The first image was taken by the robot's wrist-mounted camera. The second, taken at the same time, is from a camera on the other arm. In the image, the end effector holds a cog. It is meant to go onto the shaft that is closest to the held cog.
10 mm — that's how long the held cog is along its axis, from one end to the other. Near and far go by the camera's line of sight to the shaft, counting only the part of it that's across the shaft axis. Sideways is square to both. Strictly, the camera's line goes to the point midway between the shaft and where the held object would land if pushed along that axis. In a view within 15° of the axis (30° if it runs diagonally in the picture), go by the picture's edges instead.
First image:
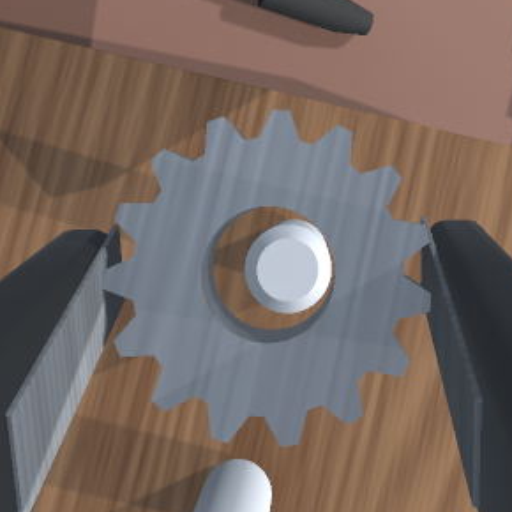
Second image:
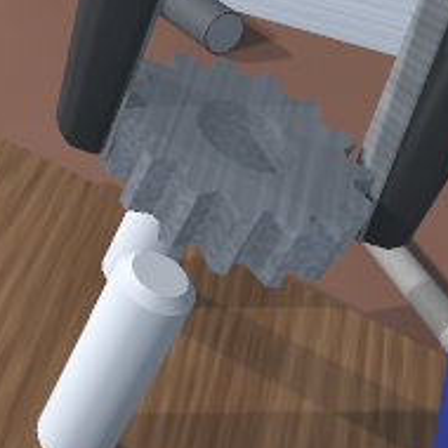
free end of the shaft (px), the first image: [287, 269]
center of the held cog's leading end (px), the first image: [273, 267]
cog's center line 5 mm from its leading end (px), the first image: [270, 270]
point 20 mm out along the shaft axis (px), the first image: [282, 282]
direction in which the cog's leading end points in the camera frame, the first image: [-0.01, 0.15, 0.99]
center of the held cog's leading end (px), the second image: [219, 186]
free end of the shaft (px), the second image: [160, 273]
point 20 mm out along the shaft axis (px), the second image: [211, 175]
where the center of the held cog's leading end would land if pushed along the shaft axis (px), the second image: [167, 285]
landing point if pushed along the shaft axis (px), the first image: [280, 256]
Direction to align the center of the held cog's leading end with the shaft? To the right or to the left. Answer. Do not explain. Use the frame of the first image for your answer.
right
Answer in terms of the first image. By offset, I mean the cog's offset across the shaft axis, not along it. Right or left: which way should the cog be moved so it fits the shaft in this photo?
right
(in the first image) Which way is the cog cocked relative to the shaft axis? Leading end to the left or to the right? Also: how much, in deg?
0.9° right
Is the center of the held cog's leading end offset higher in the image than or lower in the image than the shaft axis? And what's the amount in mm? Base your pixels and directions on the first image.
1.8 mm higher
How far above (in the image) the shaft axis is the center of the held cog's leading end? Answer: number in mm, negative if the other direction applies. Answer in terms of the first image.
+1.8
